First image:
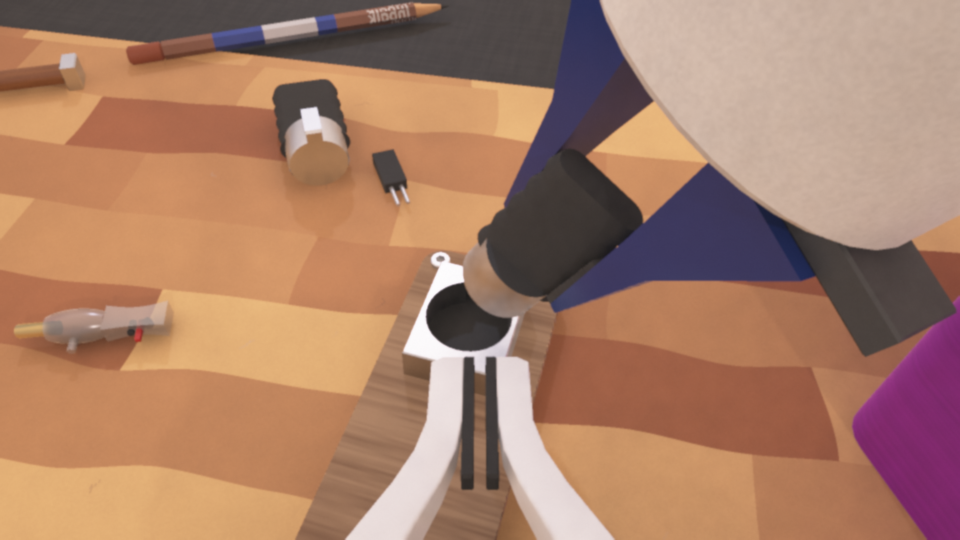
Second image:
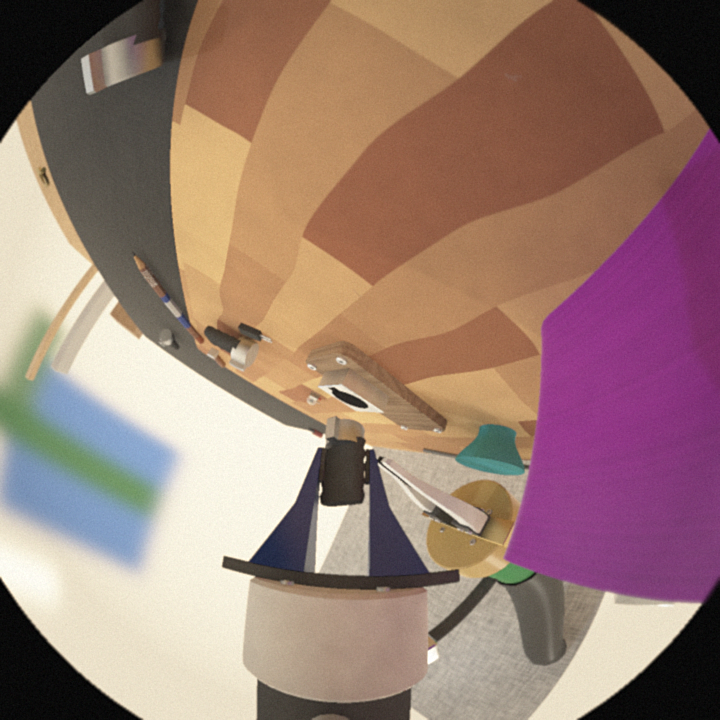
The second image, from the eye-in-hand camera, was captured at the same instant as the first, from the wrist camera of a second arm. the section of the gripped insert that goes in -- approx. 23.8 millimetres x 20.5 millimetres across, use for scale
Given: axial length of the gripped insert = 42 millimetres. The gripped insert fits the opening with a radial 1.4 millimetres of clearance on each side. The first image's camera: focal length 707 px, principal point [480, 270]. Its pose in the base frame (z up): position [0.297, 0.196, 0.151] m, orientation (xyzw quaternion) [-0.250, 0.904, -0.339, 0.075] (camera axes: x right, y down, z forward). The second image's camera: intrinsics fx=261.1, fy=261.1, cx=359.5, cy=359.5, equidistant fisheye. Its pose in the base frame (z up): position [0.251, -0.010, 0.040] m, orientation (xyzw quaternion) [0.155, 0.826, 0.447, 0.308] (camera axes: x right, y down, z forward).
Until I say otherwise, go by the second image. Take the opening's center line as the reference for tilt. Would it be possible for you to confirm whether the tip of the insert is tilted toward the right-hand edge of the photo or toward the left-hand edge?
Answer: It is tilted toward the left-hand edge.

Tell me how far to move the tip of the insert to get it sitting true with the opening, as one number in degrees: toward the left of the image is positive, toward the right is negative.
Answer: -16°

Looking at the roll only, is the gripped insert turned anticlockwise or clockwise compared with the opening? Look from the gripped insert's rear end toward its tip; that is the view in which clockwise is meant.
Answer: Clockwise

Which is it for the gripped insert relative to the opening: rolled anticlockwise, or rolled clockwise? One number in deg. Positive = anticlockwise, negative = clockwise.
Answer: -14

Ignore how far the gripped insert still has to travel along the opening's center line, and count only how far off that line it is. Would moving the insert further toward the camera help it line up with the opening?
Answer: No

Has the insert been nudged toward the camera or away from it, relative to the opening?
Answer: Toward it

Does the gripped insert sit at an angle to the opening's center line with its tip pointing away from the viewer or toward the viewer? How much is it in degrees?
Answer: Away, 24 deg
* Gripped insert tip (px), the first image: [497, 281]
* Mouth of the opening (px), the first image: [468, 315]
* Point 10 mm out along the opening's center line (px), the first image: [469, 291]
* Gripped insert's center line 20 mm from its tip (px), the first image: [541, 242]
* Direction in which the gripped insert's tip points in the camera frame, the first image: [-0.48, 0.45, 0.75]
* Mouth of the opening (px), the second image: [349, 399]
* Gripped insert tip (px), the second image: [345, 428]
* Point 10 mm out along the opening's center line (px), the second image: [343, 415]
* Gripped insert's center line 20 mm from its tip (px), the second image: [343, 461]
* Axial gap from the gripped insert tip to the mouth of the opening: 17 mm
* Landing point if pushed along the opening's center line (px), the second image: [357, 400]
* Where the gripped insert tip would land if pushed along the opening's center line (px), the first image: [493, 323]
